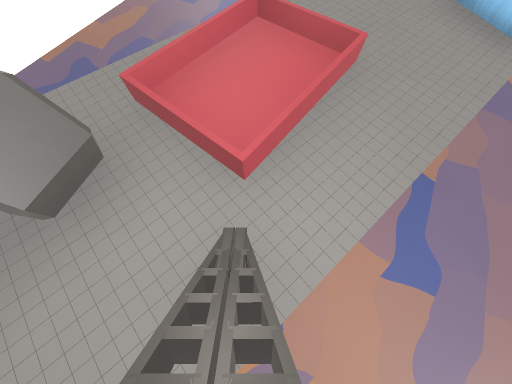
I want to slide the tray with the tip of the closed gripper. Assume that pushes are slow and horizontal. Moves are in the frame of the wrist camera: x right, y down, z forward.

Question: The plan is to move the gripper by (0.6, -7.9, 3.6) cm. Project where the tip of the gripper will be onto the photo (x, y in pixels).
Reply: (250, 103)

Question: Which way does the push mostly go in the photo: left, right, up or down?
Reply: up

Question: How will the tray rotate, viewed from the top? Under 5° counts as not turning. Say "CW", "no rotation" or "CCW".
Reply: no rotation

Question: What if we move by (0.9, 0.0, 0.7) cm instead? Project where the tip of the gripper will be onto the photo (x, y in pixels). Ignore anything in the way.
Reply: (253, 230)

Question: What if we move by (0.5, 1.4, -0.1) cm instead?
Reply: (246, 263)

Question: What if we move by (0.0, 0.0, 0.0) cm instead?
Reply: (235, 233)
